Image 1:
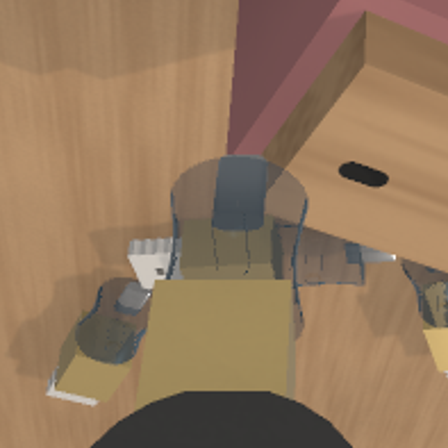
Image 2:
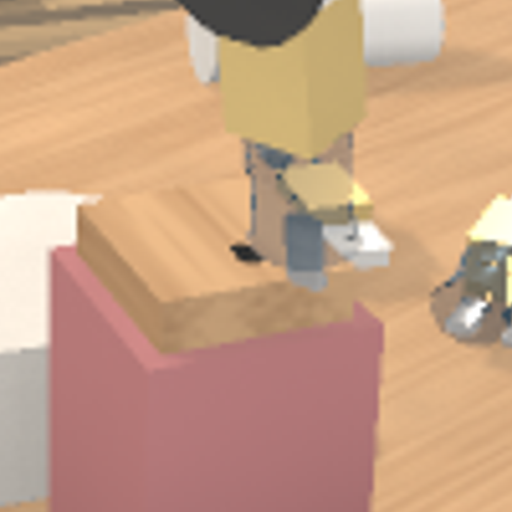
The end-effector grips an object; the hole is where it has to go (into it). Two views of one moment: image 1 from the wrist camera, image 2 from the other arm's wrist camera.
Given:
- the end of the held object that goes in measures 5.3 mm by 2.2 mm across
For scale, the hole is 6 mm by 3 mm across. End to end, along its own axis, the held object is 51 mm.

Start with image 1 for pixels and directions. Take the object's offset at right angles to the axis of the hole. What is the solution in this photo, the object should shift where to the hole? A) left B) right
B
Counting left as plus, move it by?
-13.1 mm
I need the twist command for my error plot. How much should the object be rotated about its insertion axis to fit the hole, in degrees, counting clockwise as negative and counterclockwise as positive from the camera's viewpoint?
-28°
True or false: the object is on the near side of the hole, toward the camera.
True
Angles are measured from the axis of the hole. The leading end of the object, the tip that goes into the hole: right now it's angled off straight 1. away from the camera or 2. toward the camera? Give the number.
1
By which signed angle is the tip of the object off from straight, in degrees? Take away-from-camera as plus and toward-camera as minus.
+10°
